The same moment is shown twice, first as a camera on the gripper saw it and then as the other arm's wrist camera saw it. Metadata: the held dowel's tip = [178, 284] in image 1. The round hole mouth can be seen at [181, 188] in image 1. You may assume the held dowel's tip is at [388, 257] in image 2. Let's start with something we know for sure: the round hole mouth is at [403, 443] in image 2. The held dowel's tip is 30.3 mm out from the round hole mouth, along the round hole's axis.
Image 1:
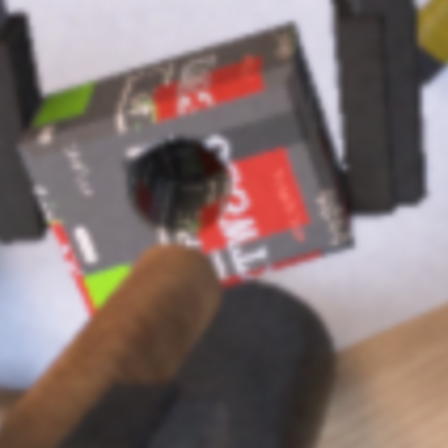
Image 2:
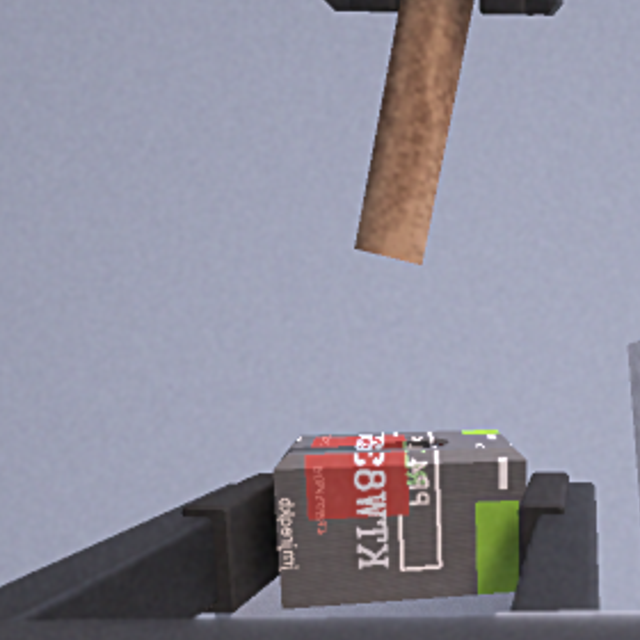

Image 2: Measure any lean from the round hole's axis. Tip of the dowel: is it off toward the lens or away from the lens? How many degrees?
Away from the lens, 3.5°
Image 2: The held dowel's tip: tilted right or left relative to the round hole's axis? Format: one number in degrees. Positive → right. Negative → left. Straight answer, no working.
-13.0
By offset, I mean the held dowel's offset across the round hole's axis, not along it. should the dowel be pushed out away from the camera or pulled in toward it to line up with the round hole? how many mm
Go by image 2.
pulled in toward the camera, 1.2 mm
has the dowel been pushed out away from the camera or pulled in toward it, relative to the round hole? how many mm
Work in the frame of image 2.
pushed out away from the camera, 1.2 mm
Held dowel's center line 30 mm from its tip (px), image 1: [87, 403]
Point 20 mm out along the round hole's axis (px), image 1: [170, 245]
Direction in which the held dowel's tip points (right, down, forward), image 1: [0.16, -0.45, 0.88]
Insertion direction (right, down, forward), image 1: [-0.07, -0.45, 0.89]
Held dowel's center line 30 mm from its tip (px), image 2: [425, 66]
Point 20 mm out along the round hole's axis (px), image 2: [399, 321]
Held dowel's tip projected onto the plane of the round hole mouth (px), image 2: [395, 442]
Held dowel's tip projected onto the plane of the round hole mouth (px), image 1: [194, 193]
